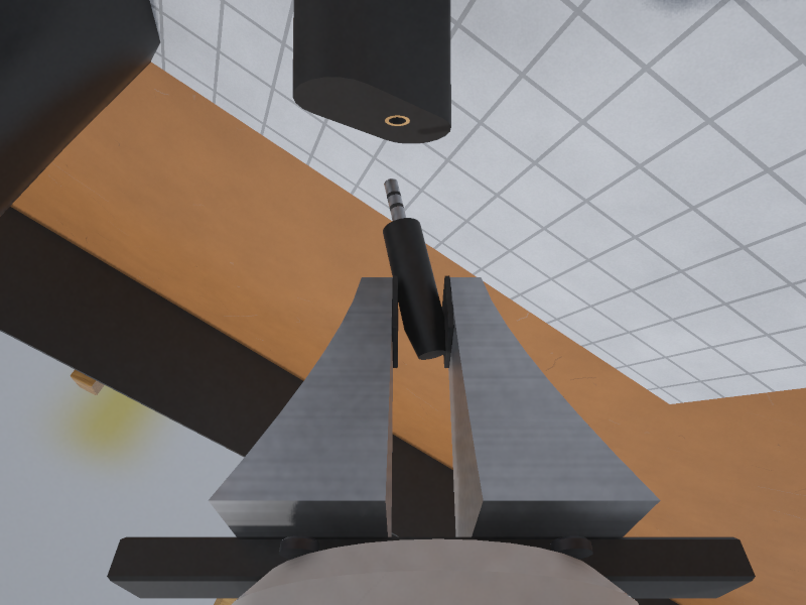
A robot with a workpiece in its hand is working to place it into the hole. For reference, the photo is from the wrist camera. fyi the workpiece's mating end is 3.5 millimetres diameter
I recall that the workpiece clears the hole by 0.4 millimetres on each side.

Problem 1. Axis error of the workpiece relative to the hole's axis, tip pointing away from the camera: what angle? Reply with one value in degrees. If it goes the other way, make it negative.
19

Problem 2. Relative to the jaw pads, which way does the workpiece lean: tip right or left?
Left

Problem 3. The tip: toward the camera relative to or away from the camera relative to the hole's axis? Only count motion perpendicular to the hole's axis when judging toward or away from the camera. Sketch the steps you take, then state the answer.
Tip at (390, 181), hole at (397, 120)
Gap along the axis ≈ 12.7 mm
Pushed straight in, it lands at (390, 132)
Its miss has a component of 11.4 px away from the camera
Scale that way ≈ 1.65 px/mm
Offset = 11.4 / 1.65 = 6.9 mm
Answer: Away

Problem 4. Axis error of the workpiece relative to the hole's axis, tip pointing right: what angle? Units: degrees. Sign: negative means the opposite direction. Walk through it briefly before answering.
Tip at (390, 181)
30 mm back along its center line: (415, 287)
If it were straight, that would be at (390, 300)
The difference has a component of 24.8 px right
At about 4.17 px/mm, that's 24.8 / 4.17 = 5.9 mm
Its back end leans asin(5.9 / 30) = 11° that way, so its tip points left
Answer: -11

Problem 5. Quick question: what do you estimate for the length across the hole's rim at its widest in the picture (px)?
17 px

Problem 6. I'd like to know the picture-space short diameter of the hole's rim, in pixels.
7 px

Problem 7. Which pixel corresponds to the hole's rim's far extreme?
(397, 124)

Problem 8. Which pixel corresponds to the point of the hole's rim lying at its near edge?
(397, 116)

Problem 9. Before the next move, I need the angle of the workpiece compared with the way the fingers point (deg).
23°

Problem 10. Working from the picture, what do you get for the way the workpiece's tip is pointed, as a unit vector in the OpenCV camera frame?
[-0.20, -0.91, 0.37]

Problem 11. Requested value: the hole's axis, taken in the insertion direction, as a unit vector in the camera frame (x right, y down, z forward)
[0.00, -1.00, 0.05]
